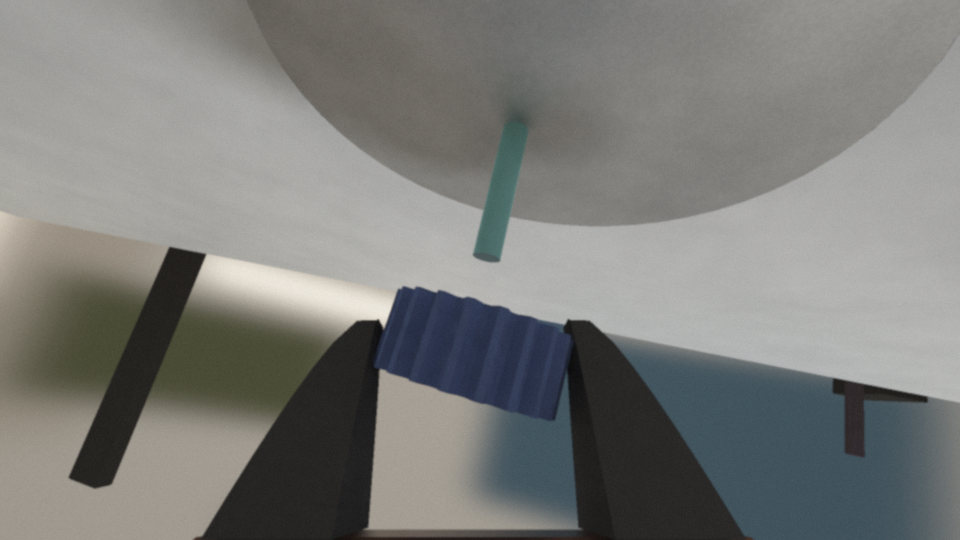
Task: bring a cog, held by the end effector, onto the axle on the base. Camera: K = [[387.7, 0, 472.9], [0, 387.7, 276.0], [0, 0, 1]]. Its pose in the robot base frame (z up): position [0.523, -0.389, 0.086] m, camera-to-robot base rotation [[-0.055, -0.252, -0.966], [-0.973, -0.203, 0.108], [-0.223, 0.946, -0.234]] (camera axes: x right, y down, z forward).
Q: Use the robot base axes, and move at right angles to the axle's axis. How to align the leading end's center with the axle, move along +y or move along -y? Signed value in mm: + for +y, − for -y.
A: 2.9

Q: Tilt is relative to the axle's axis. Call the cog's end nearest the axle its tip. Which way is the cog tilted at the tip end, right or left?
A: Right

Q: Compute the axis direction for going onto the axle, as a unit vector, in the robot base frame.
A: [0.00, 0.00, -1.00]

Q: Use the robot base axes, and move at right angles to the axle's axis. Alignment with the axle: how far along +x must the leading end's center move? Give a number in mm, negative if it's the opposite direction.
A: 4.3

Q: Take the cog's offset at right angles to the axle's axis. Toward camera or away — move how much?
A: 4.1 mm toward the camera.

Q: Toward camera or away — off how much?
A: 4.1 mm away from the camera.

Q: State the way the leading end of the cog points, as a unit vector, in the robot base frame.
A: [0.00, -0.06, -1.00]

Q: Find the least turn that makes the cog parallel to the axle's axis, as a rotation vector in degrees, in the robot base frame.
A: [4, 0, 0]

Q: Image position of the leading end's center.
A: (483, 317)

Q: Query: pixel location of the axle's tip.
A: (486, 257)

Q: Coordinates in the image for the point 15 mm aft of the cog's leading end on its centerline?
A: (469, 366)

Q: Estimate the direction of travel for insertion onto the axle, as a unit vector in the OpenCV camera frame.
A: [0.22, -0.95, 0.23]

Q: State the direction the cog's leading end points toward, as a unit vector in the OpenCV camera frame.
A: [0.28, -0.93, 0.23]

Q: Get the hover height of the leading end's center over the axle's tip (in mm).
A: 17.0

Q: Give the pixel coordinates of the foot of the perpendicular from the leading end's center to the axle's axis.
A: (473, 312)

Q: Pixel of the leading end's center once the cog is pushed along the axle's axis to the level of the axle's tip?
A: (495, 263)
